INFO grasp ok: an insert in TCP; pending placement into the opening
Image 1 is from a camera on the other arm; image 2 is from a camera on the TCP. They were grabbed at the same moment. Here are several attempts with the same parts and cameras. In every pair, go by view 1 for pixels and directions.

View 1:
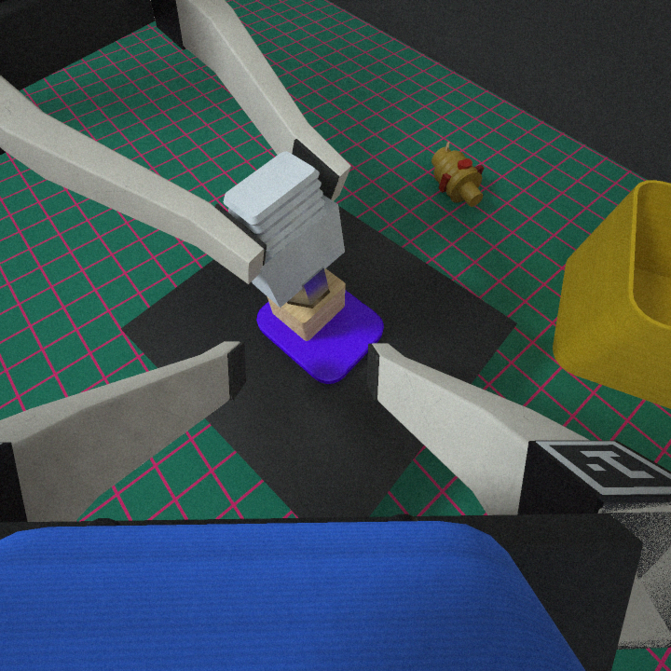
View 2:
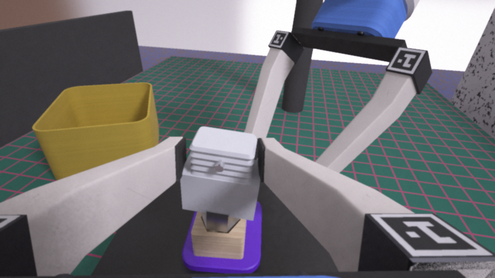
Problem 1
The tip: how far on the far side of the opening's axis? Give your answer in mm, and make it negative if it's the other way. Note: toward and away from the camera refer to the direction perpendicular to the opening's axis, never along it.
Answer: 0
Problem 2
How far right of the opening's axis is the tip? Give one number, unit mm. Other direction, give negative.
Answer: 0
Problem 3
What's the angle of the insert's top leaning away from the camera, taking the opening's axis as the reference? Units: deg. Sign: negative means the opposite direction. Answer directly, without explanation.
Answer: 1

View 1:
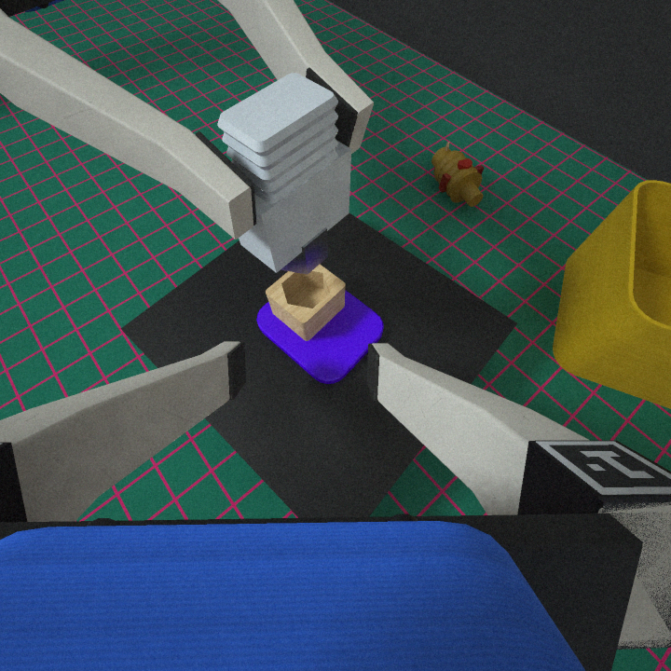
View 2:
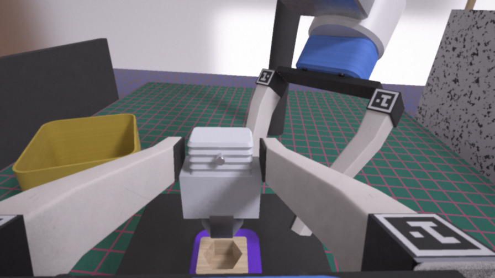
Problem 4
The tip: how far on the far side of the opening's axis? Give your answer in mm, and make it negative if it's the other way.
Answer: 0
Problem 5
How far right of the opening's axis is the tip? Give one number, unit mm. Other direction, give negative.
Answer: 0
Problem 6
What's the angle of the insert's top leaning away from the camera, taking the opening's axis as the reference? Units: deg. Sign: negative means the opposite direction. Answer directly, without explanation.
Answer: 0

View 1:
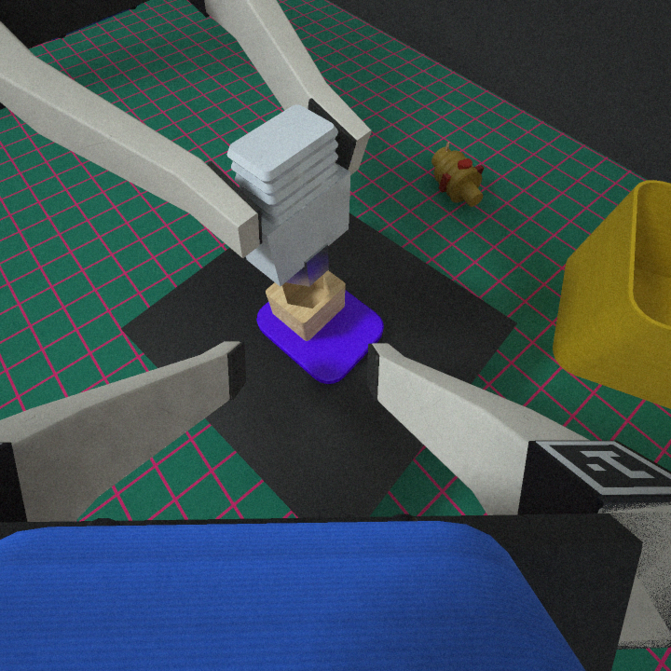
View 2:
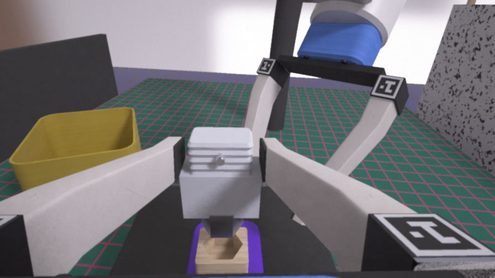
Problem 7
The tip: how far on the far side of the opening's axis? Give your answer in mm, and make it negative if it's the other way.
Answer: 0
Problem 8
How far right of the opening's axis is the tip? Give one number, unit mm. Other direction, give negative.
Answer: 0
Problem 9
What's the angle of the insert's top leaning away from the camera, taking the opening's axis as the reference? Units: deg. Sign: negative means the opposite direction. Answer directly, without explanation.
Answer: 0

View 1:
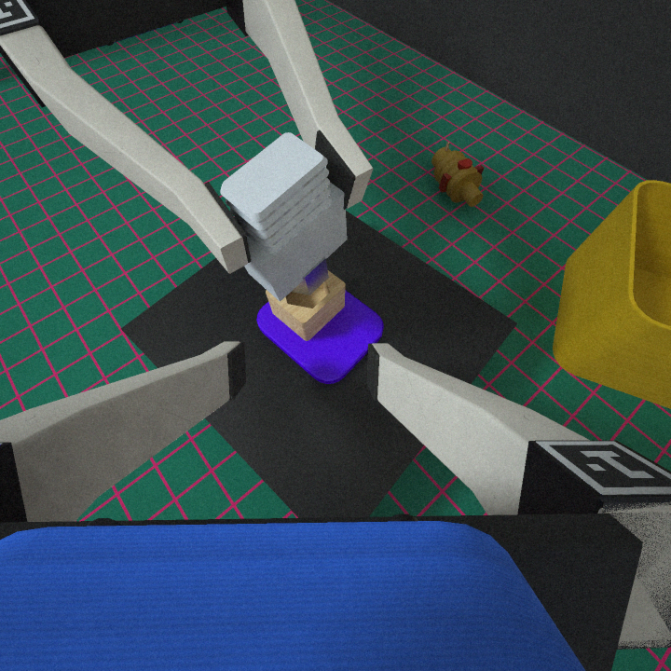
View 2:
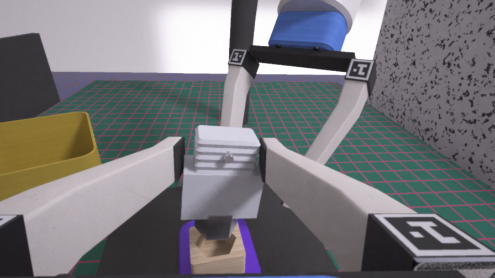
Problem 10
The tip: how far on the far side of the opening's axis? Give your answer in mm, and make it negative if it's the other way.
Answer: 0
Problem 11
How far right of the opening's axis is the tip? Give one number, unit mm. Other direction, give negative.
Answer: 0
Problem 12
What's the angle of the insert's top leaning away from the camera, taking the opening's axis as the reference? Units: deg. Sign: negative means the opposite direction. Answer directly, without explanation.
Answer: -6

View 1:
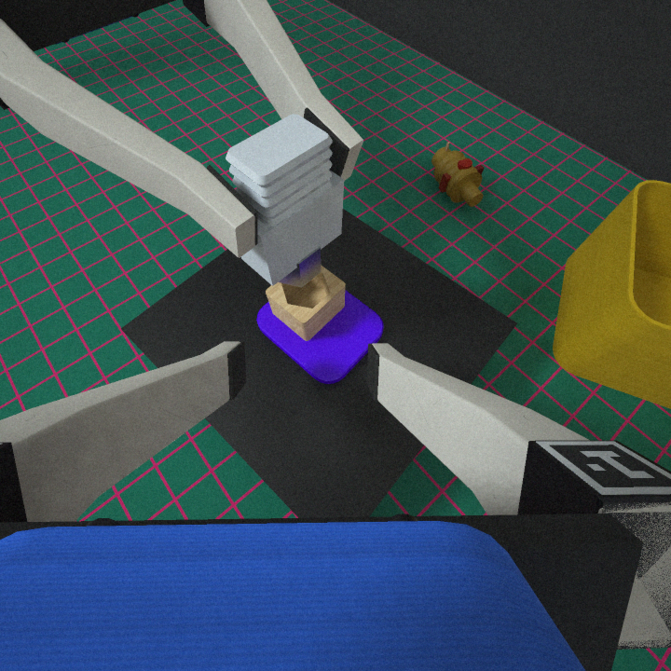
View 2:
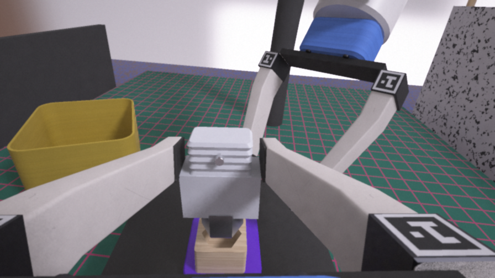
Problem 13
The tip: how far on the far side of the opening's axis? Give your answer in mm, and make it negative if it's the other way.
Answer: 4
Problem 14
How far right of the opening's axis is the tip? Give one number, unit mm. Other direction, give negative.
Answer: -4
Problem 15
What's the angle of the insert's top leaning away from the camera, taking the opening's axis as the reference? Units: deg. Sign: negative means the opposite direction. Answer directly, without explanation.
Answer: 0
